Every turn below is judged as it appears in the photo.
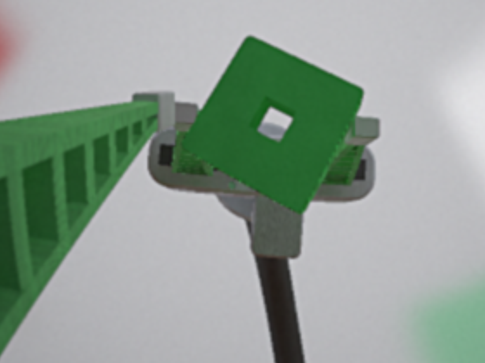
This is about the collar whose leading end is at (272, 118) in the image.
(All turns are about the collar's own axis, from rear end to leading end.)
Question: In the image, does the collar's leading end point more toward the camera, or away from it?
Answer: toward

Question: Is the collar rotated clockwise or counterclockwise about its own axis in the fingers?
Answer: clockwise
